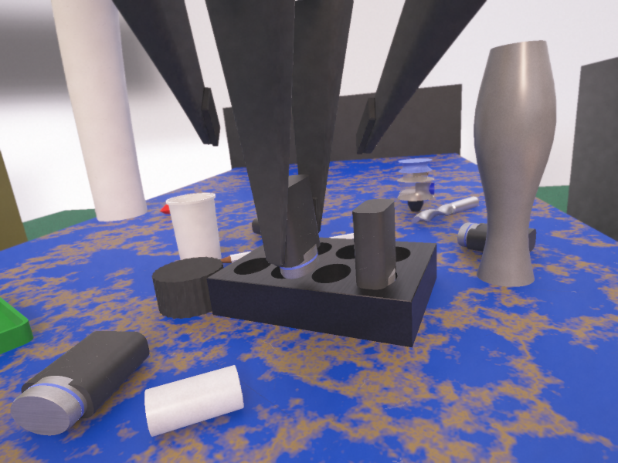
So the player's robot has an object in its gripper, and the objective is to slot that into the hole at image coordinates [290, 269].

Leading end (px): (300, 267)
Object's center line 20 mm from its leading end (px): (294, 234)
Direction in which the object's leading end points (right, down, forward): [0.17, 0.93, 0.34]
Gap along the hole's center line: 7 mm
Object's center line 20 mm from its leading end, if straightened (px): (297, 233)
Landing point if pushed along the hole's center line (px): (301, 280)
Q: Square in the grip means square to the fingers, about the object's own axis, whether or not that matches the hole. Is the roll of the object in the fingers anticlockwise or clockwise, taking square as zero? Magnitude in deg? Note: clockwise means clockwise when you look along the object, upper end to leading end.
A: 0.0 degrees
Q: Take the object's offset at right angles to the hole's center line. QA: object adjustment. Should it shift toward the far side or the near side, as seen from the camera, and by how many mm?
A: Far side, 19 mm
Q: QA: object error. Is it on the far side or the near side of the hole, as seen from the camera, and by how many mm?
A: Near side, 19 mm
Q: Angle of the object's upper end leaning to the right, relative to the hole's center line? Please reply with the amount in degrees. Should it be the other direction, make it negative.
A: -4.9
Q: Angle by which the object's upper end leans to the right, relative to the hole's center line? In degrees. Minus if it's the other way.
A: -4.9
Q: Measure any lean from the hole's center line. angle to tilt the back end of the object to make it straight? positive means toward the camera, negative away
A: -3.9°
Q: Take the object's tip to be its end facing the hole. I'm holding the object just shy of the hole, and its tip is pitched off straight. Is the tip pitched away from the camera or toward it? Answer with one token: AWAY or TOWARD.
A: AWAY
